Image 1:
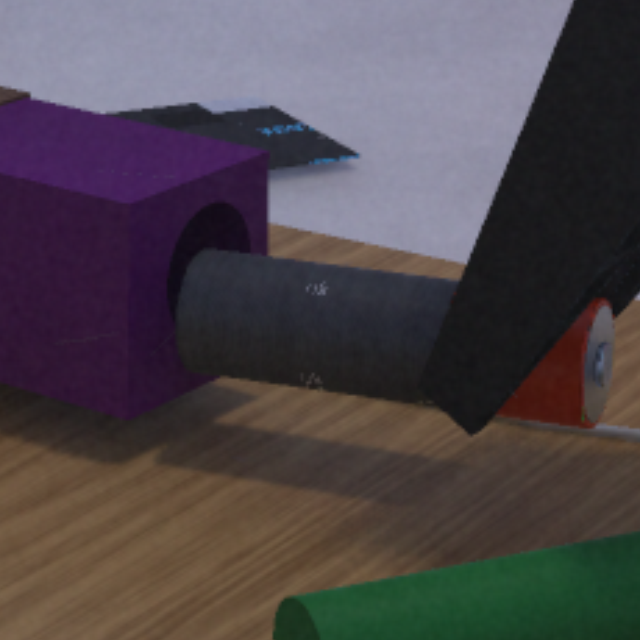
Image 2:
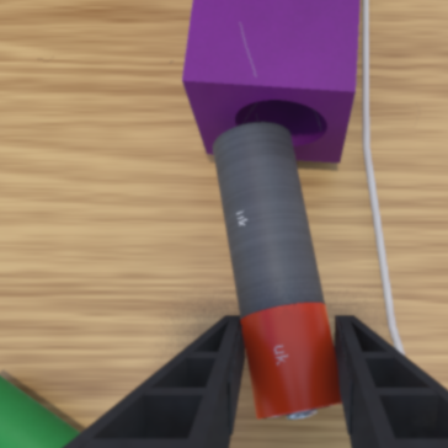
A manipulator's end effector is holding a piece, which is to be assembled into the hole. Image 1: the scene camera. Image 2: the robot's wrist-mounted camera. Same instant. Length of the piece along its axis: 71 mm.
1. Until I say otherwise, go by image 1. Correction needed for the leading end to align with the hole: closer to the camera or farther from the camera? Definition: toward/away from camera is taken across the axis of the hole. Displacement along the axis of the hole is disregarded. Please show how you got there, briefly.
Image 1: leading end at [198, 310], hole at [209, 270]
Image 2: leading end at [251, 142], hole at [281, 124]
Let g be the gap along the axis, d the offset away from image 1's camera, and s the offset downward in image 1
s ≈ 7.1 mm
In image 1 it looks -0.2 mm out along the axis: 0.82 g + 0.57 d = -0.2
In image 2 it looks -7.3 mm across the axis (right is positive): 0.94 d - 0.35 s = -7.3
Solving: g = 3.3 mm, d = -5.1 mm
Final answer: farther
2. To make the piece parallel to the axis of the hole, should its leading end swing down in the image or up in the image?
up
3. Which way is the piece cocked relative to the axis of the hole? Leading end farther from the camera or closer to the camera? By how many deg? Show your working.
If it were straight, the piece would be seen about 55° from end-on
It's seen about 69° from end-on
Its back end leans 69 - 55 = 14° farther from the camera, so its leading end points closer to the camera
Final answer: 14° closer
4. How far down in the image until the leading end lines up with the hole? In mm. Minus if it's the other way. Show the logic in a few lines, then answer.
Leading end at [198, 310], hole at [209, 270]
Gap along the axis ≈ 3.3 mm
Pushed straight in, it lands at [182, 305]
Its miss has a component of 41.4 px down in the image
Scale that way ≈ 5.88 px/mm
Offset = 41.4 / 5.88 = 7.0 mm
Final answer: -7.0
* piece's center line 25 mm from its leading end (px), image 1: [336, 328]
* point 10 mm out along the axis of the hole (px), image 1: [256, 282]
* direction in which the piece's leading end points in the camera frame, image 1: [-0.92, -0.07, 0.39]
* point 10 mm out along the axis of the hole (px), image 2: [277, 160]
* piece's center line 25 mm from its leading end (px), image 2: [268, 231]
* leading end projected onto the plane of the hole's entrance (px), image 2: [253, 131]
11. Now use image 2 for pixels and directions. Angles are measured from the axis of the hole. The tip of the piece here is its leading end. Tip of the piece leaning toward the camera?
No
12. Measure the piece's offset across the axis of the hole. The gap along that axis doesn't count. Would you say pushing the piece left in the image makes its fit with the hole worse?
Yes
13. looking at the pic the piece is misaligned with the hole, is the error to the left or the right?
to the left
